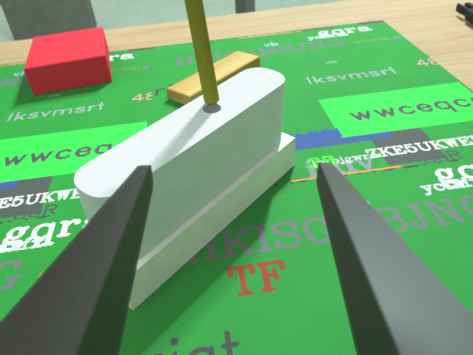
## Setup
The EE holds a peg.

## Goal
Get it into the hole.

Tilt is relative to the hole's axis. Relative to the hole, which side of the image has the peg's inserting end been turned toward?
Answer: Right

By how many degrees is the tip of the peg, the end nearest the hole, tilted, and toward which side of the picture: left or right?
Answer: 6.4° to the right

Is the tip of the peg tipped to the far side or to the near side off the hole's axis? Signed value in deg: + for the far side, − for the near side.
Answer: -4.7

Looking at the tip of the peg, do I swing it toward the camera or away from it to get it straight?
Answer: Away

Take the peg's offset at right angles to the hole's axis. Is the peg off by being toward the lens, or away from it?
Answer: Away from the lens, 3.4 mm.

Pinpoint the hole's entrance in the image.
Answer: x=211, y=108

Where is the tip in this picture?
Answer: x=212, y=102

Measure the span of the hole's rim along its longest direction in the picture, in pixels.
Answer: 19 px

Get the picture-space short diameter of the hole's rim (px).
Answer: 10 px

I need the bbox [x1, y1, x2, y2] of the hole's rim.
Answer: [202, 103, 221, 113]

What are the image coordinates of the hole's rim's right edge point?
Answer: x=221, y=107

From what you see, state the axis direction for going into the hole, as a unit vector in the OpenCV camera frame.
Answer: [0.01, 0.76, 0.65]

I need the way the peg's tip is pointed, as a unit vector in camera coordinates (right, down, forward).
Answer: [0.13, 0.80, 0.59]

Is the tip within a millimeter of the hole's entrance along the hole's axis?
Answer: yes

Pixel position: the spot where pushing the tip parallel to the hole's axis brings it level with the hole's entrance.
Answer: x=212, y=103

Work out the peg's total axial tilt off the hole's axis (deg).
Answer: 7.9°
